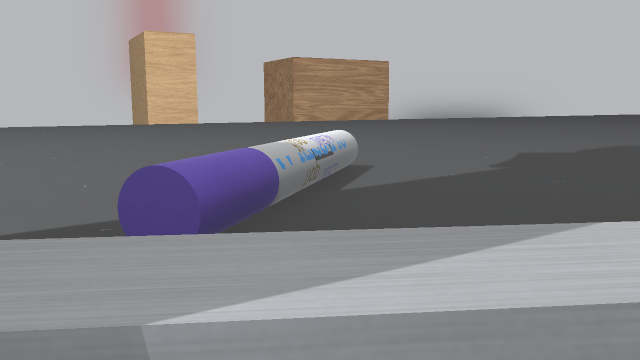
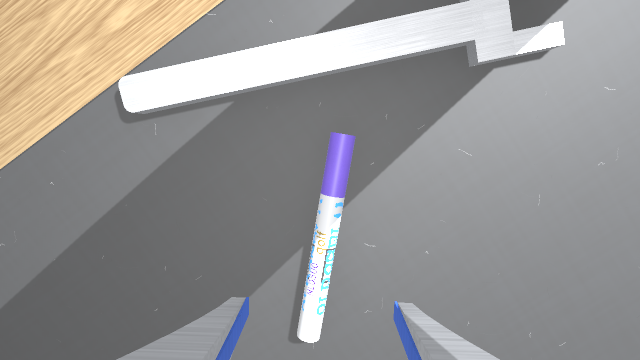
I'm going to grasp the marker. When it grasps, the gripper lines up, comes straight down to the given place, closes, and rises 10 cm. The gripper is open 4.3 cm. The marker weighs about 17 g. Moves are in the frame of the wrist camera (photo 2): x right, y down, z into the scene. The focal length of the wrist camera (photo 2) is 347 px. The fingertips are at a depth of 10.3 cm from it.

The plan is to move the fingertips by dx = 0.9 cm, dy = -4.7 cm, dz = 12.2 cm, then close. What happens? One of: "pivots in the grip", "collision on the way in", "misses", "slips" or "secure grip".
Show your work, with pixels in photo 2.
Open fingertips: (301, 164) and (367, 166)
Their height above the table: 0.8 cm
Way in: clear.
The fingers overlap it by 0.8 cm from their tips.
Width at the pads: 1.6 cm
Once gripped, the pads press on it about 10° from head-on.
Weight: about 17 g
Center of mass: (325, 238), 4.9 cm horizontally from the middle of where it's gripped
The pads can hold that.
Answer: secure grip

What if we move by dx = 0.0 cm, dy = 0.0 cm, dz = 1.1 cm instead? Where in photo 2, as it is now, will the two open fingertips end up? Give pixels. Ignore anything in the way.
(256, 293) and (386, 297)

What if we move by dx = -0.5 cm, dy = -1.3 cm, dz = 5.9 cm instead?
(263, 232) and (355, 235)

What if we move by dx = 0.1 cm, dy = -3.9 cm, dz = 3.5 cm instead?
(269, 175) and (377, 178)

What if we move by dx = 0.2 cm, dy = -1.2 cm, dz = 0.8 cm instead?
(261, 260) and (395, 265)
